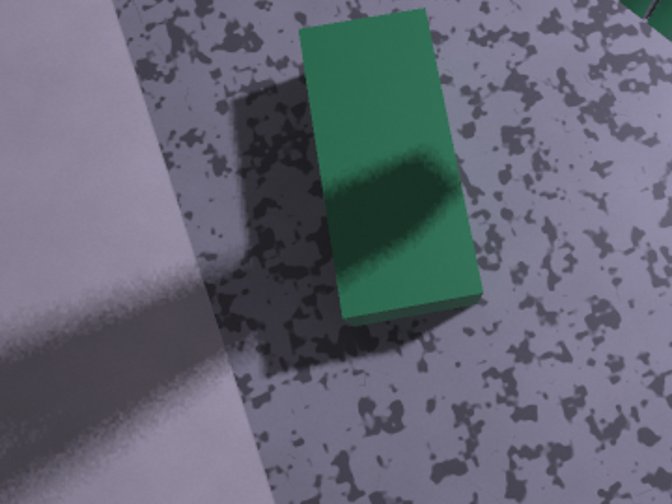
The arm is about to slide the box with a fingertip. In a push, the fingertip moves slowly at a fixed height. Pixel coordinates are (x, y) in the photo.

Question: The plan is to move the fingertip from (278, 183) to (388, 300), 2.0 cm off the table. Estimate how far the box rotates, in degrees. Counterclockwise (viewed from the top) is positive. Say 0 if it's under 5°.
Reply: 22
